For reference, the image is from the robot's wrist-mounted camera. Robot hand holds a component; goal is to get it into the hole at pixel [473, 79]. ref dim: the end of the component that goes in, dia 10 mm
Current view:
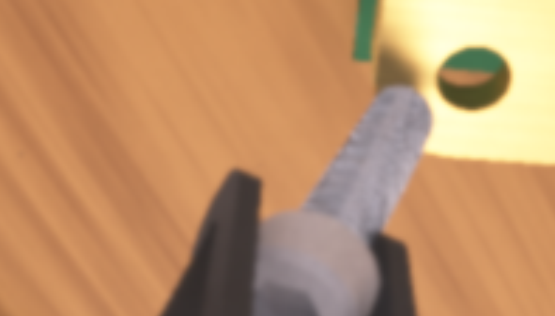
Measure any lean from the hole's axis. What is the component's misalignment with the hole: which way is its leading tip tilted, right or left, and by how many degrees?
Right, 15.1 degrees
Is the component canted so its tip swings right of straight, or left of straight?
Right
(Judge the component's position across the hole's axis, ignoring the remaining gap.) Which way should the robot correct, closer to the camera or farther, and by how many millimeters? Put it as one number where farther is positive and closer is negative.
-2 mm
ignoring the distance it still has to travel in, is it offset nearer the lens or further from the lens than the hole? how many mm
further from the lens, 2 mm
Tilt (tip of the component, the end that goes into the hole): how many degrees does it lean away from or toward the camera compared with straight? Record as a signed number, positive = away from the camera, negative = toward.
10.5°
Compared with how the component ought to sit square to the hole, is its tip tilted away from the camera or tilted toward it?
Away from the camera
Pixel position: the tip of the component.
(403, 116)
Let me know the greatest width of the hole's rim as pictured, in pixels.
79 px
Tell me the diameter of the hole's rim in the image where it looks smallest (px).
67 px
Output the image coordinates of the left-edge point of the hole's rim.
(434, 85)
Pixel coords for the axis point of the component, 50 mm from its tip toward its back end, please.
(285, 312)
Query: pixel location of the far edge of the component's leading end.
(406, 146)
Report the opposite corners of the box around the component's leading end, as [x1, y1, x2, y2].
[371, 85, 435, 146]
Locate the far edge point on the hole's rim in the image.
(478, 112)
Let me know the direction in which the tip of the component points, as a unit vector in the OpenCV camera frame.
[0.31, -0.39, 0.87]
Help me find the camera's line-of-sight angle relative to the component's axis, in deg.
27.8°
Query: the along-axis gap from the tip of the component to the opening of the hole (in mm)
4 mm
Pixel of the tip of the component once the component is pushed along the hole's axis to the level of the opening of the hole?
(402, 101)
